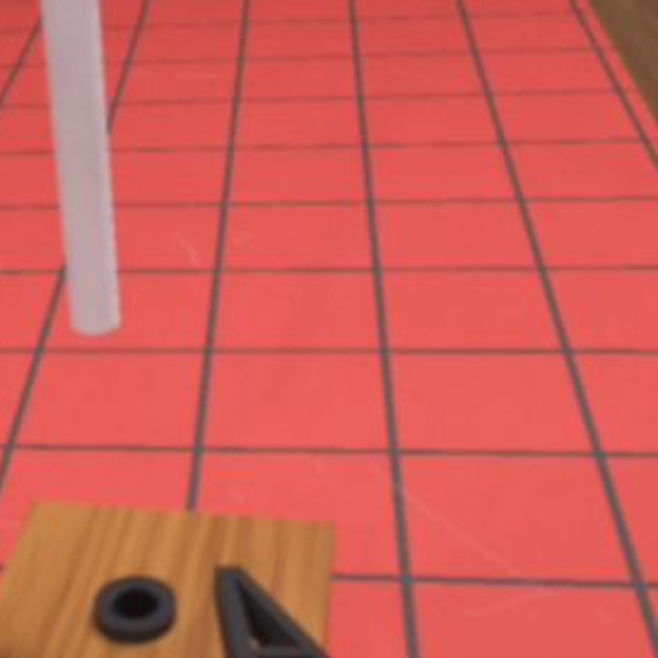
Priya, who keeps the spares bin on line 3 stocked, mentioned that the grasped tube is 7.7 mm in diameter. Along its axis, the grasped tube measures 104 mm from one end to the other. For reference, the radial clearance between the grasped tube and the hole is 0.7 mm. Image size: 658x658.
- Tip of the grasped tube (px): [95, 322]
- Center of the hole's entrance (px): [134, 602]
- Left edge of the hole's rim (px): [110, 603]
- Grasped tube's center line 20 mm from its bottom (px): [85, 201]
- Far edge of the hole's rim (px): [133, 586]
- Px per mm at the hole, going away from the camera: 3.5
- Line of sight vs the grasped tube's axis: 62°
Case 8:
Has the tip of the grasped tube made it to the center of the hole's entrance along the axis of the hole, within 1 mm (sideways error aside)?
No
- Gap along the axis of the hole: 59.0 mm
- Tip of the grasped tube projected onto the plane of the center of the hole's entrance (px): [116, 597]
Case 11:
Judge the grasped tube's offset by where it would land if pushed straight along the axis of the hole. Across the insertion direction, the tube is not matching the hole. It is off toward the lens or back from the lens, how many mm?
Back from the lens, 1.8 mm.
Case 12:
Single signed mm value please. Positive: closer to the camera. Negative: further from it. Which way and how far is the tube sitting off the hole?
-1.8
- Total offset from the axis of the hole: 3.8 mm
